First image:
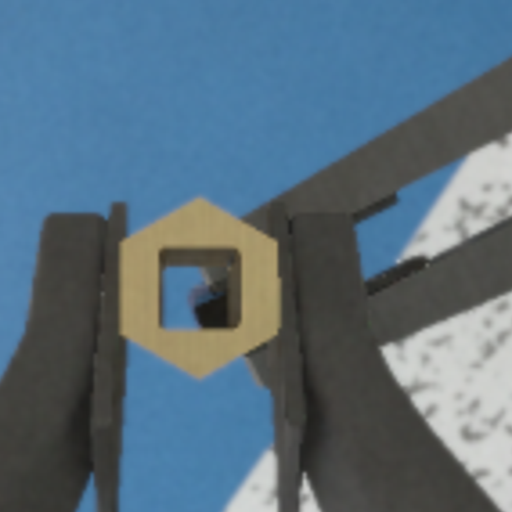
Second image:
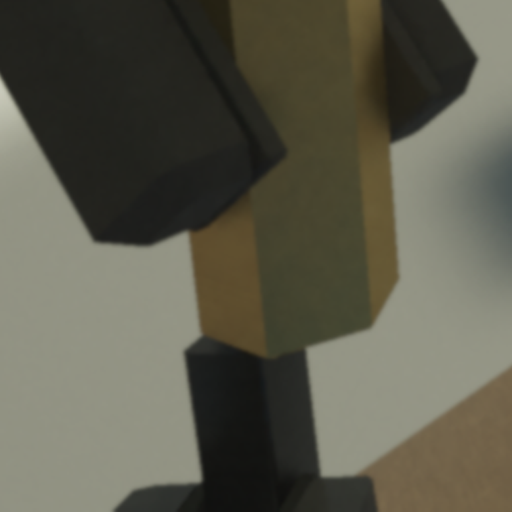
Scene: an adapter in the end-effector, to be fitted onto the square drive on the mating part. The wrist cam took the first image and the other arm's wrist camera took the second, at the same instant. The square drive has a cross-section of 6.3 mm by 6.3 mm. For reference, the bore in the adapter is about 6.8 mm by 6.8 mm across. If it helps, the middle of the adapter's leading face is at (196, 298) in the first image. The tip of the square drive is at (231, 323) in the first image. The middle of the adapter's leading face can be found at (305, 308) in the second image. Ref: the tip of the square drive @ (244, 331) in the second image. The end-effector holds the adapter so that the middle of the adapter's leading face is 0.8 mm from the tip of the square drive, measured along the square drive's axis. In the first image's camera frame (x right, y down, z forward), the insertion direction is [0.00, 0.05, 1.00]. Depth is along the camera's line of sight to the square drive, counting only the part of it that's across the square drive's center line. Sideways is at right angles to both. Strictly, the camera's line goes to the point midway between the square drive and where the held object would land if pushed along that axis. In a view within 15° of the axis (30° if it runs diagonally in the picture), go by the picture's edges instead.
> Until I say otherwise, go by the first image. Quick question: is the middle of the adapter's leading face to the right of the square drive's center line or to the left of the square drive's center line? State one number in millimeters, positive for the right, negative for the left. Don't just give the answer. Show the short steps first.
Leading end at (196, 298), square drive at (231, 323)
Gap along the axis ≈ 0.8 mm
Pushed straight on, it lands at (196, 298)
Its miss has a component of 34.6 px to the left
Scale that way ≈ 9.59 px/mm
Offset = 34.6 / 9.59 = 3.6 mm
So: -3.6
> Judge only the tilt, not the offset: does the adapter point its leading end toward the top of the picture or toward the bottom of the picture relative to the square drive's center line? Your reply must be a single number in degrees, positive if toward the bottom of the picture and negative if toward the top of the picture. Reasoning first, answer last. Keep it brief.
Leading end at (196, 298)
30 mm back along its center line: (199, 288)
If it were straight, that would be at (196, 303)
The difference has a component of 14.9 px toward the top of the picture
At about 12.07 px/mm, that's 14.9 / 12.07 = 1.2 mm
Its tail end leans asin(1.2 / 30) = 2° that way, so its leading end points toward the bottom of the picture
So: +2
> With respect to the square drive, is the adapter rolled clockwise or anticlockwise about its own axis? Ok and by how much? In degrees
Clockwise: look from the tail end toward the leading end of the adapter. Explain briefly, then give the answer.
Across its leading end, its midline runs from (134, 298) to (259, 298)
Matched to the square drive, that would run from (138, 321) to (254, 276)
So it's rolled about 21° clockwise
So: 21° clockwise
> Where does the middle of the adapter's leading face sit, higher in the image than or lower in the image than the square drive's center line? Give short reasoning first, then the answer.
Leading end at (196, 298), square drive at (231, 323)
Gap along the axis ≈ 0.8 mm
Pushed straight on, it lands at (196, 298)
Its miss has a component of 25.3 px toward the top of the picture
Scale that way ≈ 9.58 px/mm
Offset = 25.3 / 9.58 = 2.6 mm
So: higher
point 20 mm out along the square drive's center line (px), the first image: (236, 330)
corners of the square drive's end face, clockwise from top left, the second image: (180, 353), (230, 310), (304, 311), (260, 354)
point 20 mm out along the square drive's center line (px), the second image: (213, 91)
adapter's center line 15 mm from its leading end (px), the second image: (289, 135)
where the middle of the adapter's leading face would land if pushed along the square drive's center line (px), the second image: (306, 316)
